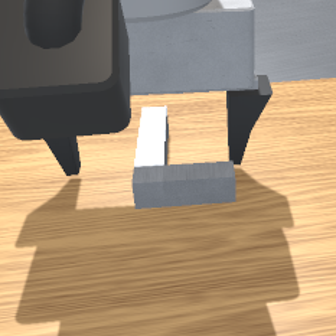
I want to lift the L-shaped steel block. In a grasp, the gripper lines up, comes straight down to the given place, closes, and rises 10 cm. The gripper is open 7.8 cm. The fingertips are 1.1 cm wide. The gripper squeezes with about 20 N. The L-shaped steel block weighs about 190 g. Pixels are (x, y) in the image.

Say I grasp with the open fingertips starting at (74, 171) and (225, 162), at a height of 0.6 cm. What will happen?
It's held firmly, and lifts cleanly.
